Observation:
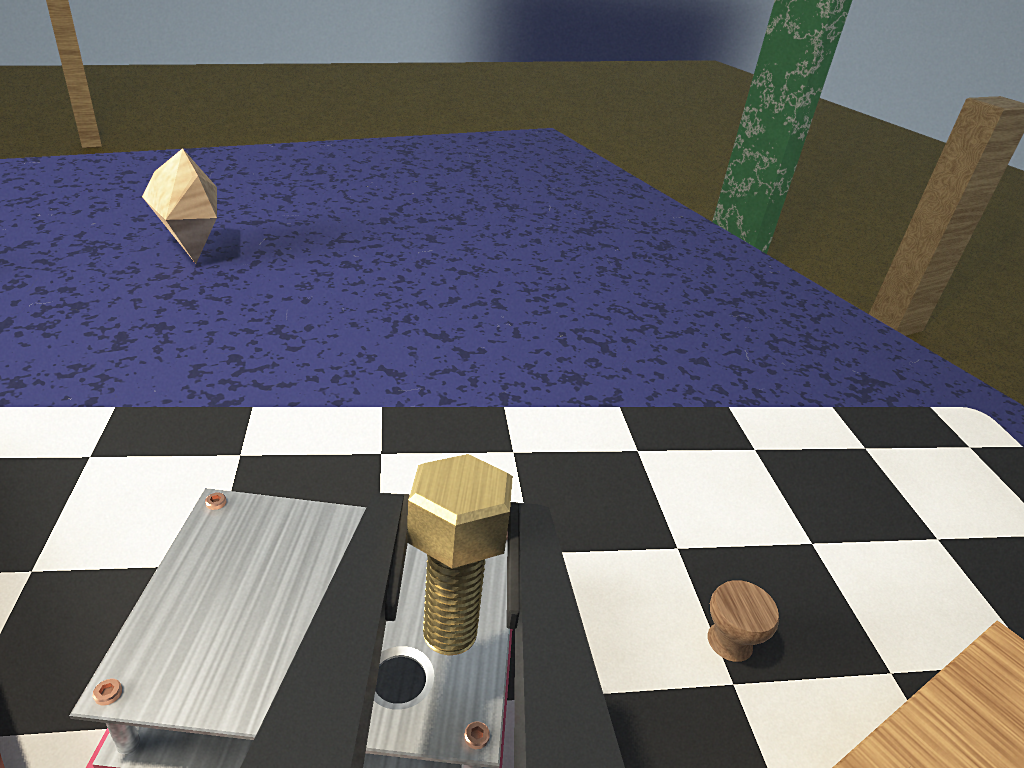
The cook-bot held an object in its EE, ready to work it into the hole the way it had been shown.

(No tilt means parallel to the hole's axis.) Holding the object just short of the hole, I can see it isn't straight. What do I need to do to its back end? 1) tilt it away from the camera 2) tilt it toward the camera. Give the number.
2

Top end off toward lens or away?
away

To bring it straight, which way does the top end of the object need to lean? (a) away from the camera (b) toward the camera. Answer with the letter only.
b

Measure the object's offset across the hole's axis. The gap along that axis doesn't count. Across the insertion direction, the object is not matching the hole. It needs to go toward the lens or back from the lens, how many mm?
Back from the lens, 1.2 mm.

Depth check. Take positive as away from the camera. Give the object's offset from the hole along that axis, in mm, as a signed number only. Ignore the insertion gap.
-1.2

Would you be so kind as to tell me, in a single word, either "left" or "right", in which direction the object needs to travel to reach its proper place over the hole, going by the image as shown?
left

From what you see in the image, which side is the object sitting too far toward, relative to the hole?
The right
